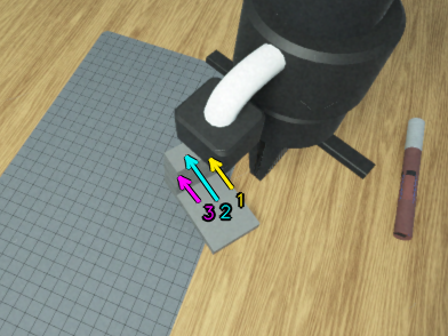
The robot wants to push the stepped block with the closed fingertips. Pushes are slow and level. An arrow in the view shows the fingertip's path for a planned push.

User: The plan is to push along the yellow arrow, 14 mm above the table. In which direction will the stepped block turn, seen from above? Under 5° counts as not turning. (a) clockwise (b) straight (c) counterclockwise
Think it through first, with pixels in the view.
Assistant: The push goes from [231, 187] to [211, 160].
In the view, it goes mostly up.
The center of mass is at [201, 179].
The push's line passes right of the center of mass.
Pushing up, right of the center of mass, turns it counterclockwise.
Answer: c
